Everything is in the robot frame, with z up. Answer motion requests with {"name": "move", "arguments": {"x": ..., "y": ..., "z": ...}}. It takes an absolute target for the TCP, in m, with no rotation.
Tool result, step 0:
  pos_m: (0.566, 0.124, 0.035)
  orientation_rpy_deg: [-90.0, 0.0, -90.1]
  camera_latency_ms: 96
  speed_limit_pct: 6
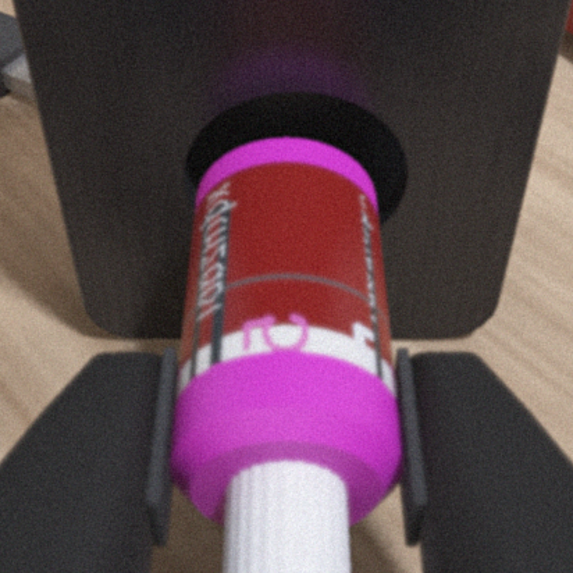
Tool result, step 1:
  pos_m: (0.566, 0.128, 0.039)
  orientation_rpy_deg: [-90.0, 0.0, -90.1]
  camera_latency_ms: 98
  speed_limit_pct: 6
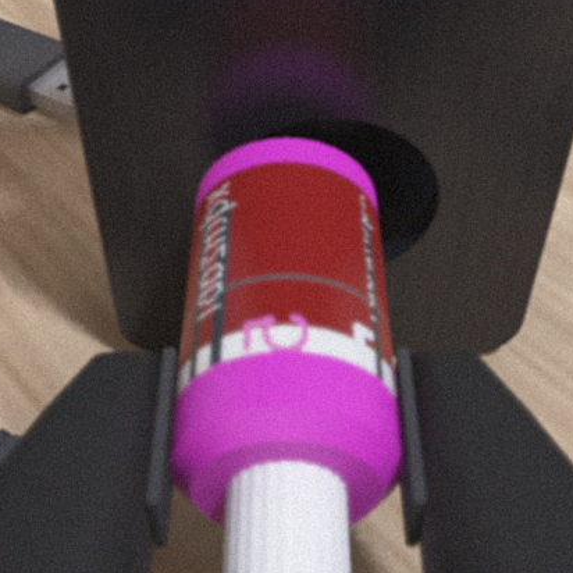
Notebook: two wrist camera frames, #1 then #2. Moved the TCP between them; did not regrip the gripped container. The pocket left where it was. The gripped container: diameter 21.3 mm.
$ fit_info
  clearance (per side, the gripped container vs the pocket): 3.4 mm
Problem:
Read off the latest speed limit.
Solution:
6%
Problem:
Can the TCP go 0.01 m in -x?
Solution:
{"name": "move", "arguments": {"x": 0.556, "y": 0.128, "z": 0.039}}
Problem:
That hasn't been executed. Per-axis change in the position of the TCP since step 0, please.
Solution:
(0.000, 0.004, 0.004)
